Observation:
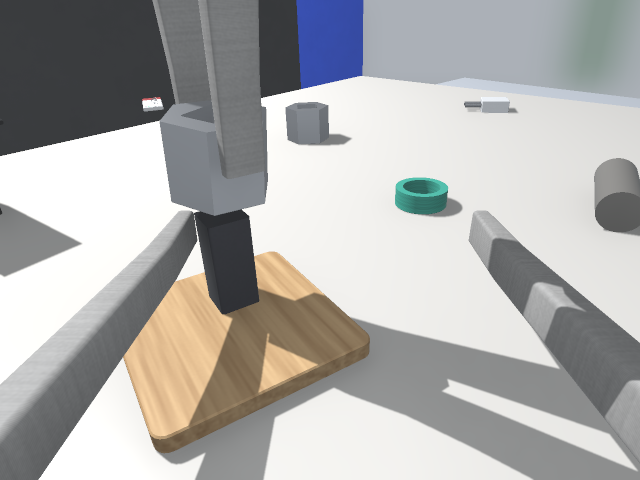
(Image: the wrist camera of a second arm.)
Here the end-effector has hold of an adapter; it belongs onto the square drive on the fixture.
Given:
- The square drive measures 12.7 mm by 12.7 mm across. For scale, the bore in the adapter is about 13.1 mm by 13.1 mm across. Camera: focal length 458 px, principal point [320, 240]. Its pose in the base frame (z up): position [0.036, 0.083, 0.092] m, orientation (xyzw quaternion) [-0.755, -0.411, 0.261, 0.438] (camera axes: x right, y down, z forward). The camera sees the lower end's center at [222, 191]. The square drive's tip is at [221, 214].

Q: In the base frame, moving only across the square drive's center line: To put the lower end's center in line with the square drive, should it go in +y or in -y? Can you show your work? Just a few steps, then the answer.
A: Move right ≈ -1.2 mm, along [0.30, 0.95, 0.00]
Move away from the camera ≈ -2.0 mm, along [-0.95, 0.30, 0.00]
y: -1.2 × 0.95 + -2.0 × 0.3 = -1.7 mm
Final answer: -y
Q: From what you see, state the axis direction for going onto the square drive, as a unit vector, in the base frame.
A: [0.00, 0.00, -1.00]
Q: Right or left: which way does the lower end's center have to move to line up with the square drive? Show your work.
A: Lower end at [222, 191], square drive at [221, 214]
Gap along the axis ≈ 6.3 mm
Pushed straight on, it lands at [225, 211]
Its miss has a component of 4.3 px right
Scale that way ≈ 3.49 px/mm
Offset = 4.3 / 3.49 = 1.2 mm
Final answer: left
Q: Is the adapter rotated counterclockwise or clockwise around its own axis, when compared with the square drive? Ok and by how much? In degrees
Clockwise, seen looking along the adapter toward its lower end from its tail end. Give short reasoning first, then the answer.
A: Across its lower end, its midline runs from [185, 180] to [262, 203]
Matched to the square drive, that would run from [205, 174] to [241, 212]
So it's rolled about 31° counterclockwise
Final answer: 31° counterclockwise
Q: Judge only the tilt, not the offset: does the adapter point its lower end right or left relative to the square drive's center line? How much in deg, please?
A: 3° left
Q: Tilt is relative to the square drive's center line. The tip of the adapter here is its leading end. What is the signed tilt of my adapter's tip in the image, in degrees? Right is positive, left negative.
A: -3°
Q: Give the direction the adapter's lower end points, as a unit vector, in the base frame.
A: [-0.09, -0.03, -1.00]
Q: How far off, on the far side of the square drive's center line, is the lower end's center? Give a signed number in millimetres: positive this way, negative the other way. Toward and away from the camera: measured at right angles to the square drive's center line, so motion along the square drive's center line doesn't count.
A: +2.0
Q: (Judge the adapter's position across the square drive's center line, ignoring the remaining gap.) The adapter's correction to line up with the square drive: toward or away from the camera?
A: Toward
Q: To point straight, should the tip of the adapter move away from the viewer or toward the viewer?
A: toward
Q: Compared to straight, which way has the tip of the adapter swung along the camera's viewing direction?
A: Away from the camera
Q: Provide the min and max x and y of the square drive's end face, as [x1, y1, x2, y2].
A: [193, 202, 250, 228]
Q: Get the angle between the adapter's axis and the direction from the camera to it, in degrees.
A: 64
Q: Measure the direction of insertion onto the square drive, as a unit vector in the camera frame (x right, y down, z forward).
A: [0.03, 0.88, 0.48]
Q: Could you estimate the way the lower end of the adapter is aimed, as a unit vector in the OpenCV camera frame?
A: [-0.04, 0.85, 0.53]
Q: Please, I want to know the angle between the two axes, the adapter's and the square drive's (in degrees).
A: 5
